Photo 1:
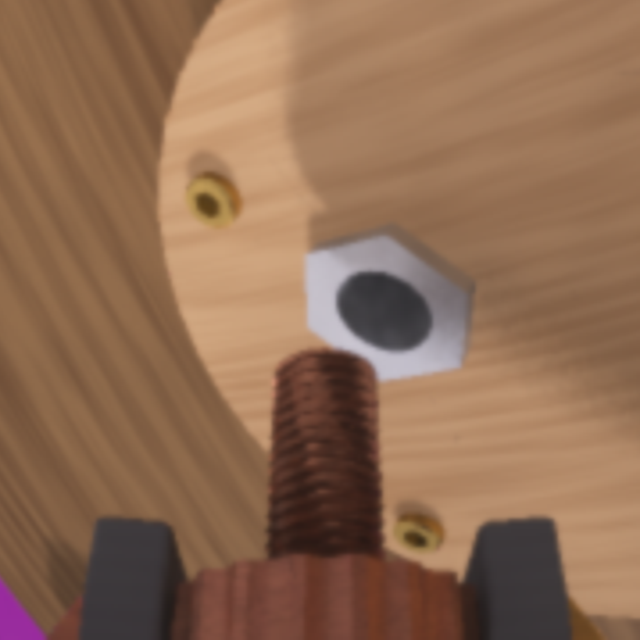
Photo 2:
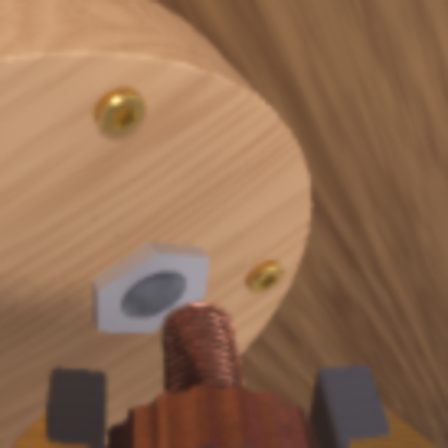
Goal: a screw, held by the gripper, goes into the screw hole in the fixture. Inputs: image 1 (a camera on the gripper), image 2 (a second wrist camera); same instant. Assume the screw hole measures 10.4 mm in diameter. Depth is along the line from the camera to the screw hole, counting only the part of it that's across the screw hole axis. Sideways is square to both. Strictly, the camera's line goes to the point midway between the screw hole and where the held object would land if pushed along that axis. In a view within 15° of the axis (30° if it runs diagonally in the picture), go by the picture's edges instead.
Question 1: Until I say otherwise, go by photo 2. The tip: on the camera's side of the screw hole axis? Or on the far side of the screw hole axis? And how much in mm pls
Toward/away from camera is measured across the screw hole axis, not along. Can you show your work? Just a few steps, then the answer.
Photo 2: tip at (197, 326), screw hole at (153, 295)
Photo 1: tip at (325, 374), screw hole at (383, 312)
Let g be the gap along the axis, d the offset away from photo 2's camera, and s the offset to the right in photo 2
s ≈ 2.7 mm
In photo 2 it looks 6.9 mm out along the axis: 0.83 g + 0.55 d - 0.01 s = 6.9
In photo 1 it looks 8.1 mm out along the axis: 0.69 g - 0.51 d + 0.52 s = 8.1
Solving: g = 9.0 mm, d = -1.0 mm
=> Camera's side, 1.0 mm

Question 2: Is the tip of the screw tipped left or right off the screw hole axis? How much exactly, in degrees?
Right, 18°

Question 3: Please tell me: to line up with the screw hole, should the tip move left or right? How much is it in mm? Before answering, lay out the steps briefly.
Tip at (197, 326), screw hole at (153, 295)
Gap along the axis ≈ 9.0 mm
Pushed straight in, it lands at (168, 283)
Its miss has a component of 18.7 px right
Scale that way ≈ 6.91 px/mm
Offset = 18.7 / 6.91 = 2.7 mm
=> Left, 2.7 mm

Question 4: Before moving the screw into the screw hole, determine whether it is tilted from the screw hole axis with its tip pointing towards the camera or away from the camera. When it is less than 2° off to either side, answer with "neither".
Away
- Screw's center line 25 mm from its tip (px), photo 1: (325, 610)
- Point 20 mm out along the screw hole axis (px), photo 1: (292, 438)
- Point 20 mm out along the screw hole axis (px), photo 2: (222, 395)
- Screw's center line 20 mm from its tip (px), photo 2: (208, 425)
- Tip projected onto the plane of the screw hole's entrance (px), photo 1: (363, 321)

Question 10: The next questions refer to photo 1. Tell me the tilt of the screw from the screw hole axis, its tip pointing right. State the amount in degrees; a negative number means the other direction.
-28

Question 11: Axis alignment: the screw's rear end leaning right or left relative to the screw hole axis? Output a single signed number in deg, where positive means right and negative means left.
+28

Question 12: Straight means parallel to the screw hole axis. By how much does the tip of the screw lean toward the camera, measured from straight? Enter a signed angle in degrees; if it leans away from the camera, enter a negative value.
2°

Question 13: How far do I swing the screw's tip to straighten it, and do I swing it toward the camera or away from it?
2°, away from the camera
